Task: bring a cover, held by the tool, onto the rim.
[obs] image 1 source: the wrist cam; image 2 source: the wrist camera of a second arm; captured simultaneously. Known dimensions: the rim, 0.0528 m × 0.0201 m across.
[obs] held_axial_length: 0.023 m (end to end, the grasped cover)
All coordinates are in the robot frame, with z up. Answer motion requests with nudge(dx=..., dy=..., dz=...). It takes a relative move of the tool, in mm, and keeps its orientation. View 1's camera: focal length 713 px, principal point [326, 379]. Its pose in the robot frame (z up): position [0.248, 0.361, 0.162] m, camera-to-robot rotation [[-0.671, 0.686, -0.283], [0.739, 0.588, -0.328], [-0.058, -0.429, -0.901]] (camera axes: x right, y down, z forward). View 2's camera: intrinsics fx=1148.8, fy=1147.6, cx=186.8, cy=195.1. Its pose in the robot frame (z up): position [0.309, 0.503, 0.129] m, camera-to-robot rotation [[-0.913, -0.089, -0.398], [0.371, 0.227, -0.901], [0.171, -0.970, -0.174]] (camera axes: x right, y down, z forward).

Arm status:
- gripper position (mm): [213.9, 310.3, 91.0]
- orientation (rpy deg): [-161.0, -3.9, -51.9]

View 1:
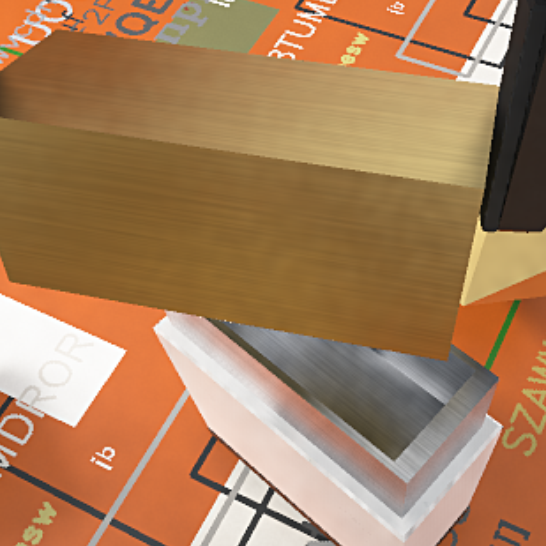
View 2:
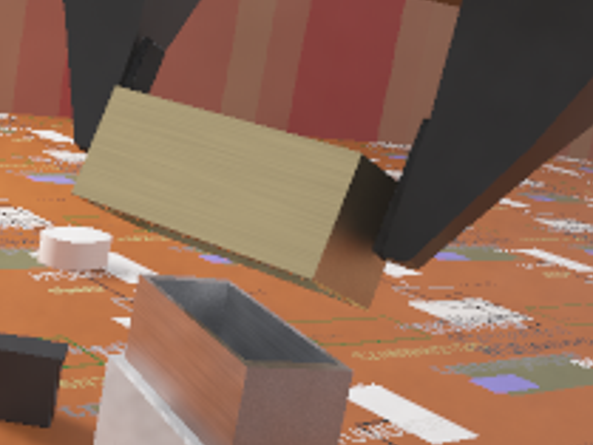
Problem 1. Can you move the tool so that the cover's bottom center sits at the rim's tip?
nudge(dx=-3.3, dy=7.4, dz=-10.5)
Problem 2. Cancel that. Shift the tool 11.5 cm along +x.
nudge(dx=115.0, dy=0.0, dz=0.0)
